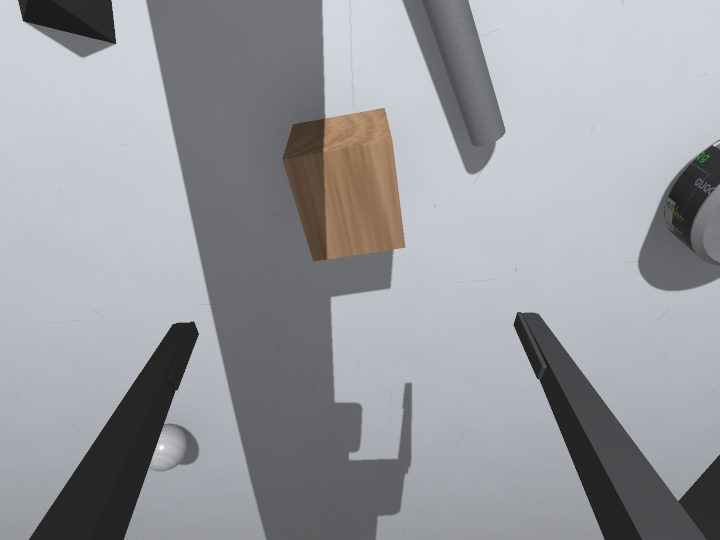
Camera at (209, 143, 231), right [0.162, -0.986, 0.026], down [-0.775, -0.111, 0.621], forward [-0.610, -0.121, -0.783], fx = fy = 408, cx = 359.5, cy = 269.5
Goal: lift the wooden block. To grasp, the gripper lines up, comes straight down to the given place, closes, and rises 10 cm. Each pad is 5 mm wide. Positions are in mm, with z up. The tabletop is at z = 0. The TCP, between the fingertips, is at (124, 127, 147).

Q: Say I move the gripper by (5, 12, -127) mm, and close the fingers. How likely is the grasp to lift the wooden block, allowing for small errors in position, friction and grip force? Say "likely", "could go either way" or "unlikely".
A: could go either way

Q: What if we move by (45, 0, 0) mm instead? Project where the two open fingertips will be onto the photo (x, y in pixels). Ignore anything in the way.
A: (180, 187) and (594, 177)

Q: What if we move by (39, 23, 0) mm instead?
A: (77, 199) and (487, 188)

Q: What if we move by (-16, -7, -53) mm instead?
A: (254, 262) and (475, 256)

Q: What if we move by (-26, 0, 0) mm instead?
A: (202, 381) and (483, 372)

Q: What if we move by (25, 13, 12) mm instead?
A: (115, 284) and (522, 273)

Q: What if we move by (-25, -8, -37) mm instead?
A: (248, 305) and (479, 298)

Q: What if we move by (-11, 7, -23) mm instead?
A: (197, 298) and (463, 290)

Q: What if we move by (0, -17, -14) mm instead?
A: (262, 300) and (548, 292)
